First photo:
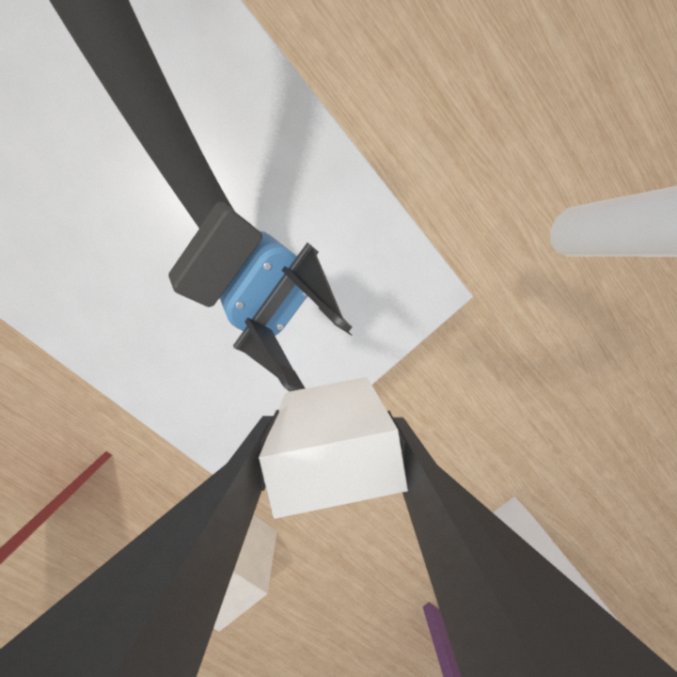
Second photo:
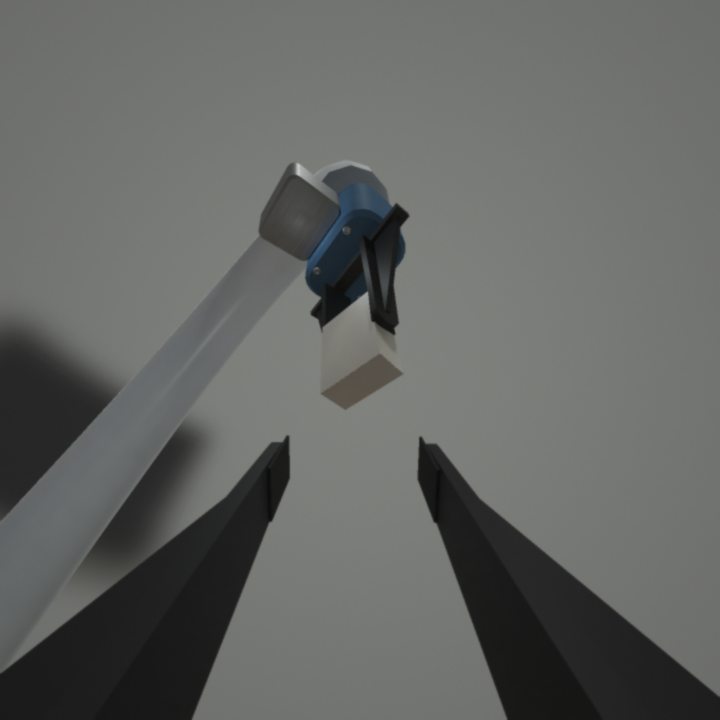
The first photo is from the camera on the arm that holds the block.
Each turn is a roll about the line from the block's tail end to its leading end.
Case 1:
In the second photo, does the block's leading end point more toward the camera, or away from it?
toward
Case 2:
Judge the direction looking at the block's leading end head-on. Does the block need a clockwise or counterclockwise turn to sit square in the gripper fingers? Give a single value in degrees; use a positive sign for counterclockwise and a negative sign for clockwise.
+11
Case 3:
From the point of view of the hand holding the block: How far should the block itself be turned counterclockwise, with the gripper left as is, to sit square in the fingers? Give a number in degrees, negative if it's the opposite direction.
-11
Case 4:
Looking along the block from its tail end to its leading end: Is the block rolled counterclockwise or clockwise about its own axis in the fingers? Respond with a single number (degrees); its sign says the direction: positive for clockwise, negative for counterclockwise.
-11
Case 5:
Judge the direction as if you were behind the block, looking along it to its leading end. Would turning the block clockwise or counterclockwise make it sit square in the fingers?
clockwise
